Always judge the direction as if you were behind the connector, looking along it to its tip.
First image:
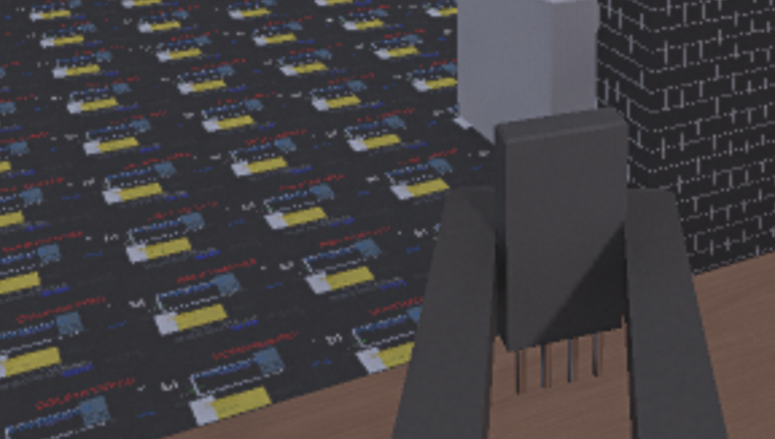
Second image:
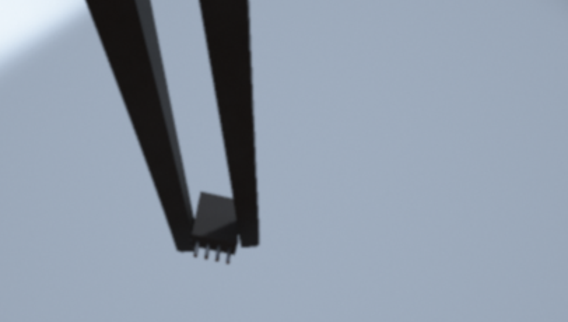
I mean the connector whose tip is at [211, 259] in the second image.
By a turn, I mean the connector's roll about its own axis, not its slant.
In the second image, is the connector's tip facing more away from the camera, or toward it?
Toward
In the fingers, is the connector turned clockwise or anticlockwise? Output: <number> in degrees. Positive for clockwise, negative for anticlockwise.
-19
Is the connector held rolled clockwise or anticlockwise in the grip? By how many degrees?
Anticlockwise, 19°
